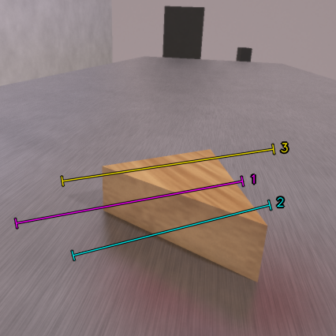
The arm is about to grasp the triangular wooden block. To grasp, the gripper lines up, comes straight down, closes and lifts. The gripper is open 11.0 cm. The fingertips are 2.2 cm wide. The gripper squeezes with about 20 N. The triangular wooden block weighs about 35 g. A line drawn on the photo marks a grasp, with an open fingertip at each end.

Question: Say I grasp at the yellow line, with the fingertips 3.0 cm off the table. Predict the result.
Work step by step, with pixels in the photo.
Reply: Open fingertips: (62, 181) and (273, 149)
Way in: clear.
Between the pads: nothing. They close 0.6 cm short of it.
Answer: The fingers miss it, and close on air.
